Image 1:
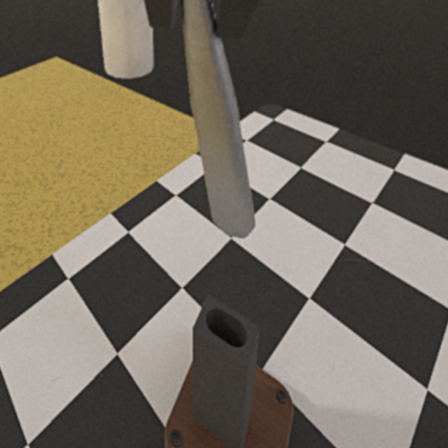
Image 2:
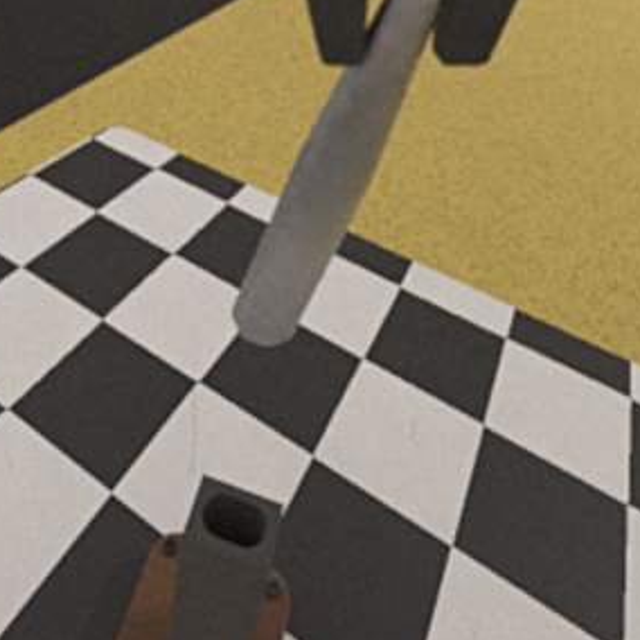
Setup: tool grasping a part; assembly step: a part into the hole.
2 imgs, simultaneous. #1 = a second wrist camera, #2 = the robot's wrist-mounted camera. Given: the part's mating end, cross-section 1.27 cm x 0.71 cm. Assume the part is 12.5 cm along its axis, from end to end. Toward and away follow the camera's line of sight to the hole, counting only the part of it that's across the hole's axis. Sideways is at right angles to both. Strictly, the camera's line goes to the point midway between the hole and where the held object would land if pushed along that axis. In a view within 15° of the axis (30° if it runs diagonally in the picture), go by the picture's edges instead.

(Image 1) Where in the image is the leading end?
(235,231)
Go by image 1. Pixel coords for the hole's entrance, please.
(225,327)
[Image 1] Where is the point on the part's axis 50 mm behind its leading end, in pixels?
(209,81)
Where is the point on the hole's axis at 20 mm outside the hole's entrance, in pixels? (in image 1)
(227,290)
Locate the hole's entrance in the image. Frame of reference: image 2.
(234,519)
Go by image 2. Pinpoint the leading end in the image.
(256,333)
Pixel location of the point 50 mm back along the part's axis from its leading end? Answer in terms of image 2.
(349,135)
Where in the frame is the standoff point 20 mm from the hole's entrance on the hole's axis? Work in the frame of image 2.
(243,466)
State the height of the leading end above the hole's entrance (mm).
54.6 mm
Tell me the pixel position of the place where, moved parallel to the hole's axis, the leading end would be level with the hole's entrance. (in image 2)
(228,496)
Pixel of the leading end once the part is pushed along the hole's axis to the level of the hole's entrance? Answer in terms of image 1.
(229,343)
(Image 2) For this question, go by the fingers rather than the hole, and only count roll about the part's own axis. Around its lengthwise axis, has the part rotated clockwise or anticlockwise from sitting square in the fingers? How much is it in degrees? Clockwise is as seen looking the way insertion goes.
Clockwise, 11°
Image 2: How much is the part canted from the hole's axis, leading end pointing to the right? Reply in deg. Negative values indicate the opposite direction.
-11
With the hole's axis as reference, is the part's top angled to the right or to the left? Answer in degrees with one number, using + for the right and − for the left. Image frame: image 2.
11
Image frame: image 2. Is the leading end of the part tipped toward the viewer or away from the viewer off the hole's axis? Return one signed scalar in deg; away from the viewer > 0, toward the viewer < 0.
2
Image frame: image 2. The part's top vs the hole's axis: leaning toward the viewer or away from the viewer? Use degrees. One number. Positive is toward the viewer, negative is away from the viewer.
2
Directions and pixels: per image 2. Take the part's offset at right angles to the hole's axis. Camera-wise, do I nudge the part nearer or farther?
nearer
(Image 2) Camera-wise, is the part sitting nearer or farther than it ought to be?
farther
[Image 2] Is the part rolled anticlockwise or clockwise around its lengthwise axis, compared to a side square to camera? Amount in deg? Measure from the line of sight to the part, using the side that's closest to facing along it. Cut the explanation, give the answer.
Anticlockwise, 12°
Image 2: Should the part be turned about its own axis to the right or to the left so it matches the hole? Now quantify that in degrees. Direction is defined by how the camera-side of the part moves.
Left, 6°
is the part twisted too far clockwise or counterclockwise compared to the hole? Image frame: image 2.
counterclockwise
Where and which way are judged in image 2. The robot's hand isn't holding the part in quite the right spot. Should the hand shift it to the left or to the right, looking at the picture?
It should shift it to the right.
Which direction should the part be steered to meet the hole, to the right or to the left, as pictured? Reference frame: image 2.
It should be steered to the right.
